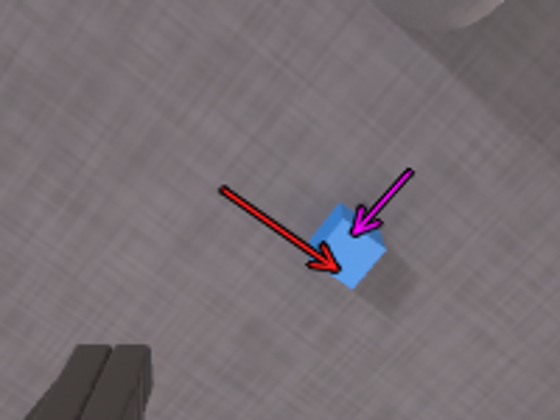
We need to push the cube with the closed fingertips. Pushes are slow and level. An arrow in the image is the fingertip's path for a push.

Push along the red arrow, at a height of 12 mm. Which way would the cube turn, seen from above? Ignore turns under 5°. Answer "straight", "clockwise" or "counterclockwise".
counterclockwise
